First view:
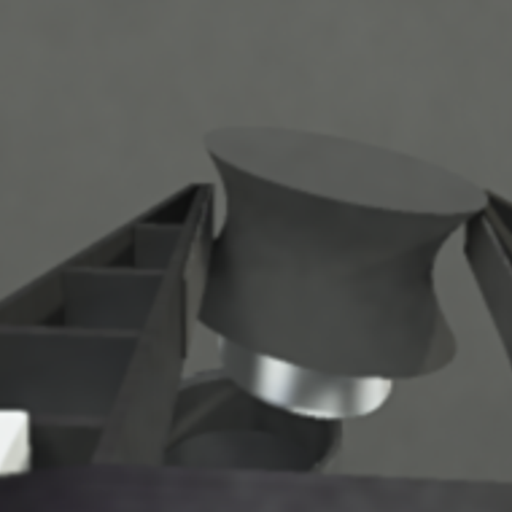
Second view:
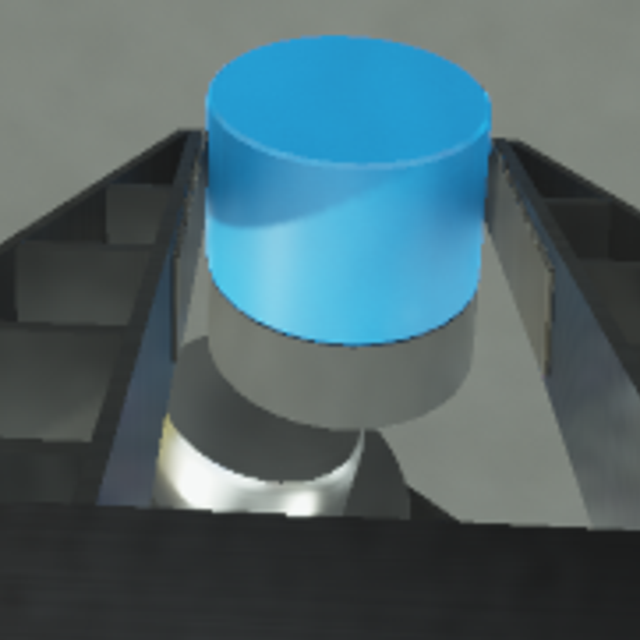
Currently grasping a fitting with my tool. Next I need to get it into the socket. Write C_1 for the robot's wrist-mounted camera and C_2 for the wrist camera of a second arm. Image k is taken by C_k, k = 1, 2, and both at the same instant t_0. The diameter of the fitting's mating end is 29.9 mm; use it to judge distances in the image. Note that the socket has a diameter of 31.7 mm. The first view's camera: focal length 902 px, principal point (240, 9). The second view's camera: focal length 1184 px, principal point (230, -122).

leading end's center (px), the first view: (301, 372)
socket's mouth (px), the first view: (237, 423)
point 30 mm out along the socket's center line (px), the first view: (237, 257)
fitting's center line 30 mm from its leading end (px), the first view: (335, 202)
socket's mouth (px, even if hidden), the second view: (339, 335)
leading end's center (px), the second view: (261, 401)
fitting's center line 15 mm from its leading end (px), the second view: (238, 485)
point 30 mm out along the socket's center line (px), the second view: (332, 509)
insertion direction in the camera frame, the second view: [0.01, -0.96, -0.29]
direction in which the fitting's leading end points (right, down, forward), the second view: [0.21, -0.93, -0.29]
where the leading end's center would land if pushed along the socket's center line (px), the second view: (262, 347)
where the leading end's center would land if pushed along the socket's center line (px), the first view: (300, 419)

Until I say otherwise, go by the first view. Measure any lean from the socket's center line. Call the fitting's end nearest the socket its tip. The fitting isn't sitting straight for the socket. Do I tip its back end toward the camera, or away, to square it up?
Toward

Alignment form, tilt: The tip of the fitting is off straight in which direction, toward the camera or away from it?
The tip is off straight by 5° toward the camera.

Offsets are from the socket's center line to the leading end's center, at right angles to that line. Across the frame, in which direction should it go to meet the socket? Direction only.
left

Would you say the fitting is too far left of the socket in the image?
No

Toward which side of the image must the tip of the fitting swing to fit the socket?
Right

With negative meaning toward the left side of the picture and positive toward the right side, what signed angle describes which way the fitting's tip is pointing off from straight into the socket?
-10°

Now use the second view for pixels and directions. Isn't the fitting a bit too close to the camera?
Yes

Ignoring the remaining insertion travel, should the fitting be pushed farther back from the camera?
Yes.

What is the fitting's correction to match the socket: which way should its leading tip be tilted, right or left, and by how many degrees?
Left, 12 degrees
